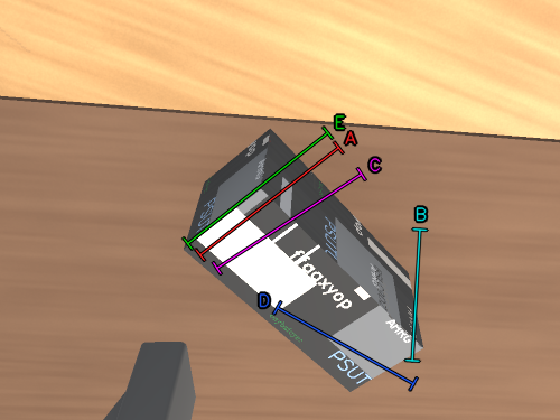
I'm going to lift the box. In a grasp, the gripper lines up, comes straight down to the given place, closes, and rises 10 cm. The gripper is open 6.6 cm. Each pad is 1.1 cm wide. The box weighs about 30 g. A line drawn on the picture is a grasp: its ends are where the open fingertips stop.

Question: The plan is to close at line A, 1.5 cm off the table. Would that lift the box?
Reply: Yes.
